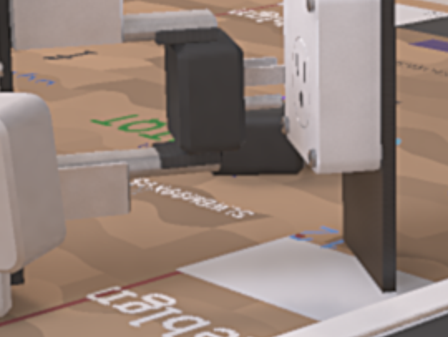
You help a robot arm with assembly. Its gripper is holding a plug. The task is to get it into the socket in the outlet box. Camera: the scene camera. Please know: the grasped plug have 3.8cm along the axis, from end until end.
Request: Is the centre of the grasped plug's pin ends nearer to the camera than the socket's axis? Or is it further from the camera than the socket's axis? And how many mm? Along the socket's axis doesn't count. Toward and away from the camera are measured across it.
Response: Unclear from this view: somewhere between 5 mm nearer and 8 mm further. I'd look again from closer, or from another side.
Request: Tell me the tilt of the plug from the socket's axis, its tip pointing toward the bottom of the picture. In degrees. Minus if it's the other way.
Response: -1
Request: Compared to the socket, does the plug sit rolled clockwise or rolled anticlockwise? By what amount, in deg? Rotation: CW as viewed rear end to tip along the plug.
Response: clockwise, 1 deg
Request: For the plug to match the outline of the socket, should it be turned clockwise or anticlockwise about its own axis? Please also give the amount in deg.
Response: anticlockwise, 1 deg
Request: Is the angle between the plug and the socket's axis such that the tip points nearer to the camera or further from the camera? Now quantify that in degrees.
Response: further, 2 deg
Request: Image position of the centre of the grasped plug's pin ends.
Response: [281, 84]
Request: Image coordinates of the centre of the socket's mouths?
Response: [301, 82]
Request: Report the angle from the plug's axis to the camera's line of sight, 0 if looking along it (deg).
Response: 77 deg
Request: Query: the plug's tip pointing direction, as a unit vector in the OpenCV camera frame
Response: [0.93, -0.08, 0.35]
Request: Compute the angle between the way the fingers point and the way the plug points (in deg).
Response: 0 deg
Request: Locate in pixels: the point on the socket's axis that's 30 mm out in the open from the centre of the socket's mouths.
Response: [215, 87]
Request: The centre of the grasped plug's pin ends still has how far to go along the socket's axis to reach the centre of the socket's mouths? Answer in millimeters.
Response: 7 mm
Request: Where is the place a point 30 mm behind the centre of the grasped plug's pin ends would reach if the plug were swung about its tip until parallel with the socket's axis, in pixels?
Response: [194, 89]
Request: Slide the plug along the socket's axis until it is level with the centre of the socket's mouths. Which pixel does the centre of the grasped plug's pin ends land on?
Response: [300, 83]
